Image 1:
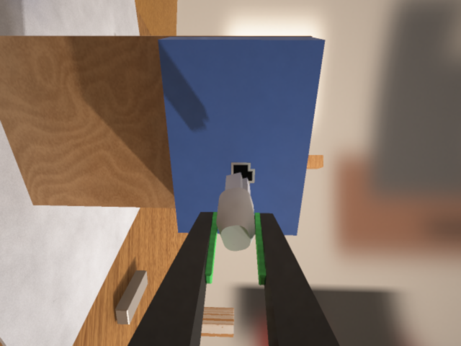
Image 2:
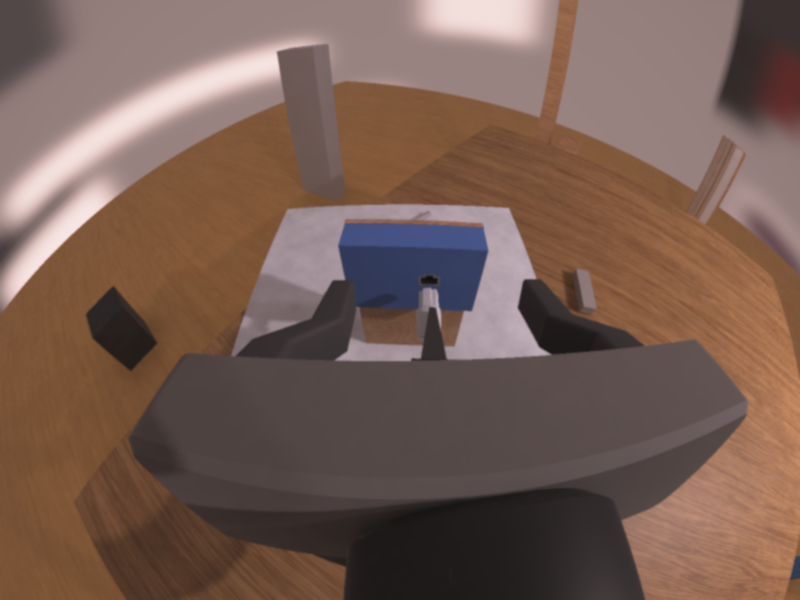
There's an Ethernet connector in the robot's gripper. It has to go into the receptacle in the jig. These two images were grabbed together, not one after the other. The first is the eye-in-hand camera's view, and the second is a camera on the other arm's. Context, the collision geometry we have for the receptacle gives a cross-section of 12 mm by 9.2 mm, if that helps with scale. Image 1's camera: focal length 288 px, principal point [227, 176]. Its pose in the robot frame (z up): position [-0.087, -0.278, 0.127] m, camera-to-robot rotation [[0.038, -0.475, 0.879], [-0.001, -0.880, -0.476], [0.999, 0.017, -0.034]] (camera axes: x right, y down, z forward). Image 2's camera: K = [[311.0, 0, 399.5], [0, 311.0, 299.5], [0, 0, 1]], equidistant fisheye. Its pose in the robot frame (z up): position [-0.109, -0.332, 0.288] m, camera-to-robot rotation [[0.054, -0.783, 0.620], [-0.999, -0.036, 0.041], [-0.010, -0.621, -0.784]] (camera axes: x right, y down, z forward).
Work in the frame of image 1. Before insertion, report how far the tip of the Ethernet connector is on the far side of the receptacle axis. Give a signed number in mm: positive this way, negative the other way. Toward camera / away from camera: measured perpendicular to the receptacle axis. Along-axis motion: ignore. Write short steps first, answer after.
Image 1: leading end at [236, 184], receptacle at [240, 175]
Image 2: leading end at [428, 293], receptacle at [429, 281]
Let g be the gap along the axis, d the offset away from image 1's camera, and s the offset to the right in image 1
s ≈ -1.8 mm
In image 1 it looks 4.0 mm out along the axis: 0.47 g + 0.88 d + 0.01 s = 4.0
In image 2 it looks 8.0 mm out along the axis: 0.74 g + 0.04 d - 0.67 s = 8.0
Solving: g = 9.2 mm, d = -0.3 mm
=> -0.3
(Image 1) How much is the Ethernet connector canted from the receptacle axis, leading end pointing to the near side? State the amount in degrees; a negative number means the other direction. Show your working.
If it were straight, the Ethernet connector would be seen about 30° from end-on
It's seen about 30° from end-on
Its back end leans 30 - 30 = 0°
=> 0
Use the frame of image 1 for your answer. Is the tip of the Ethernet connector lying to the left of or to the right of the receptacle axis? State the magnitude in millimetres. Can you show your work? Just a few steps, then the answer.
Leading end at [236, 184], receptacle at [240, 175]
Gap along the axis ≈ 9.2 mm
Pushed straight in, it lands at [236, 175]
Its miss has a component of 3.7 px left
Scale that way ≈ 2.09 px/mm
Offset = 3.7 / 2.09 = 1.8 mm
=> Left, 1.8 mm
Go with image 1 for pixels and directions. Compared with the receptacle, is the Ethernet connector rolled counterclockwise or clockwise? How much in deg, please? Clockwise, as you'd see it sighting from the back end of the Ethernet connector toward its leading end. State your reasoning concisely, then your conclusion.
Across its leading end, its midline runs from [227, 186] to [246, 182]
Matched to the receptacle, that would run from [227, 184] to [246, 184]
So it's rolled about 16° counterclockwise
=> Counterclockwise, 16°
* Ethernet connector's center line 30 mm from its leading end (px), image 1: [236, 226]
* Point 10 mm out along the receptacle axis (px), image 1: [240, 186]
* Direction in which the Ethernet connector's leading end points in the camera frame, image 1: [0.04, -0.48, 0.88]
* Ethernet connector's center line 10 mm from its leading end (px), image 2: [428, 304]
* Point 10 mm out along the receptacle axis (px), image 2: [429, 292]
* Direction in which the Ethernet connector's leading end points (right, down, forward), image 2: [0.05, -0.78, 0.62]
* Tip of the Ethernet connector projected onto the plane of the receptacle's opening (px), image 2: [428, 282]
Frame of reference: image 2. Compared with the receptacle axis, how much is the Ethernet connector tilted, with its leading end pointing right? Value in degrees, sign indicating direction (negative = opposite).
0
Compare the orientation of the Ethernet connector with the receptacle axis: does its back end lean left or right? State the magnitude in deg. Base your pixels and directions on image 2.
0°
